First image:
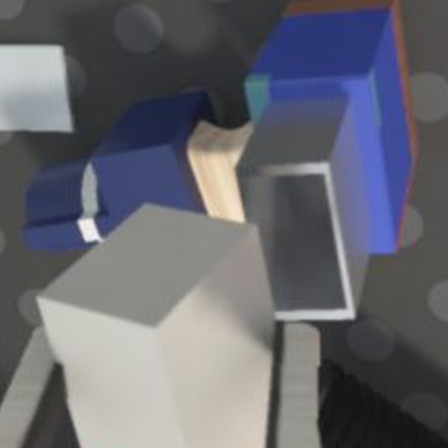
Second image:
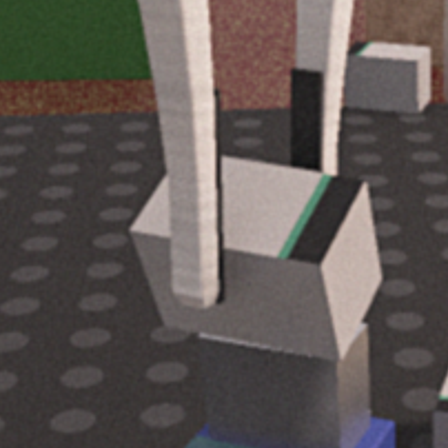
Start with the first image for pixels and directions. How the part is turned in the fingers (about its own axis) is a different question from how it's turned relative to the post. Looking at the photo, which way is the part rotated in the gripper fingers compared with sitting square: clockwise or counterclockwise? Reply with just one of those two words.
counterclockwise
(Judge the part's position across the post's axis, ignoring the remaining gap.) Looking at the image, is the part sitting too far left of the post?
Yes
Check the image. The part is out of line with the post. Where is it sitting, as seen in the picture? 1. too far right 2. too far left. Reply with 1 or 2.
2
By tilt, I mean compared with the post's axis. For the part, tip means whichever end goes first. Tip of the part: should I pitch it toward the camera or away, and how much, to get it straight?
Away, 11°
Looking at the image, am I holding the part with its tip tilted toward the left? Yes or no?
No
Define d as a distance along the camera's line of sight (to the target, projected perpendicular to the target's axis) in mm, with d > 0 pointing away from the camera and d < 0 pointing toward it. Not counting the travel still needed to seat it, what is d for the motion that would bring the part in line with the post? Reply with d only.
-6.9
